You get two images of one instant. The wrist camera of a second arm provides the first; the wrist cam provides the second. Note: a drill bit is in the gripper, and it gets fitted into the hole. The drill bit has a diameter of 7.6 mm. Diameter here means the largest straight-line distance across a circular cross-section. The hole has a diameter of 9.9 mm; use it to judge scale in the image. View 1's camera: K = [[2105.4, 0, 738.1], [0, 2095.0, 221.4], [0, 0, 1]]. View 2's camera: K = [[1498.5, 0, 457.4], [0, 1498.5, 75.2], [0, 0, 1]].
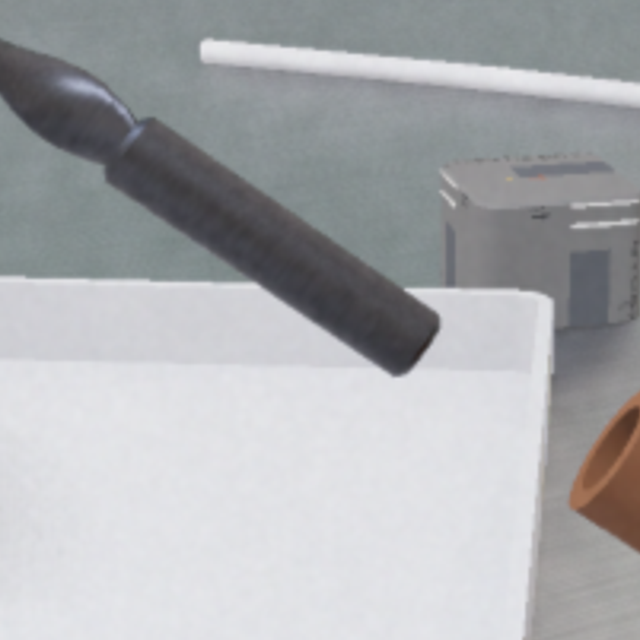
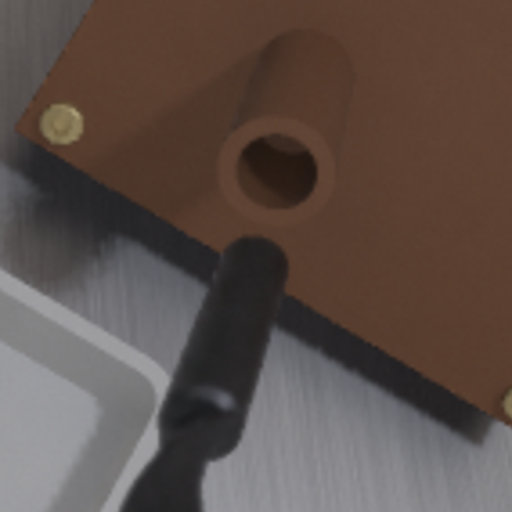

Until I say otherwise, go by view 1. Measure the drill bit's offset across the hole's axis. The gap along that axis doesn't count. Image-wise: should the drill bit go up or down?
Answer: Up
